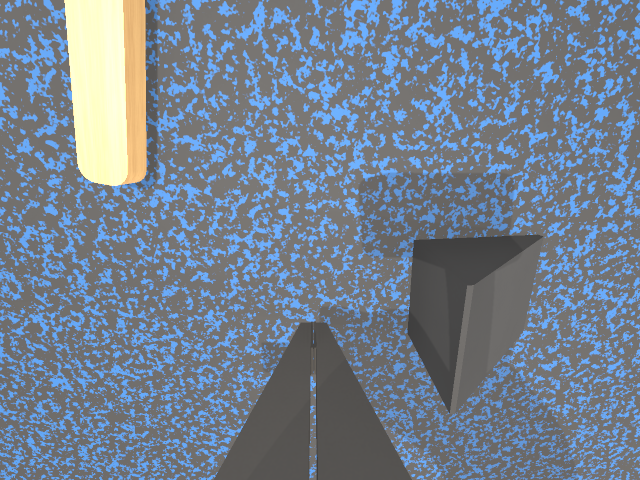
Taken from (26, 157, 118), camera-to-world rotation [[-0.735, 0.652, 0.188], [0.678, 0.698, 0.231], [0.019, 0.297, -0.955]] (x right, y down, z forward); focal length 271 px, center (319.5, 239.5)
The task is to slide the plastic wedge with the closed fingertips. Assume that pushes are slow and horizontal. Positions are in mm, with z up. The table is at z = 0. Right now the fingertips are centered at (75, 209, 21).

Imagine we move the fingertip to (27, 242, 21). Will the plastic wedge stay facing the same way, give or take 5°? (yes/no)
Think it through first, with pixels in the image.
The push goes from (313, 333) to (451, 313).
In the image, it goes mostly right.
The center of mass is at (469, 304). Projected to the push's height, it's at (476, 310).
The push's line passes through the center of mass.
Pushing right, through the center of mass, slides it with almost no turn.
Answer: yes
